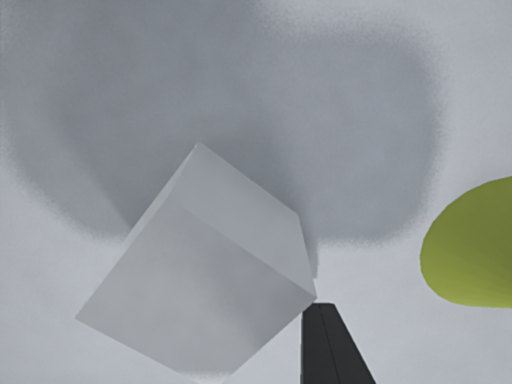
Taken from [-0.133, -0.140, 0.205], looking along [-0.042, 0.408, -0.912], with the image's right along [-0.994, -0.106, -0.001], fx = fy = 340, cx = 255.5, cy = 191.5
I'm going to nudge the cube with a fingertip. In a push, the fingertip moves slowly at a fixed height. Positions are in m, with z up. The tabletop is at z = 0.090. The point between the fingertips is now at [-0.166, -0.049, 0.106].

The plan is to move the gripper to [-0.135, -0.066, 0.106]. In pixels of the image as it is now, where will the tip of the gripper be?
[241, 265]

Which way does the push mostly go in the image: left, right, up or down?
left

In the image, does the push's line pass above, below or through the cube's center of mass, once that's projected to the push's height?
Through it

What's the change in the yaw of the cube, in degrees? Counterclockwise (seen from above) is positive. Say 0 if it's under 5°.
0

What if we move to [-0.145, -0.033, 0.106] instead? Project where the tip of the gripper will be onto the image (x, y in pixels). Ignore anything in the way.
[257, 337]
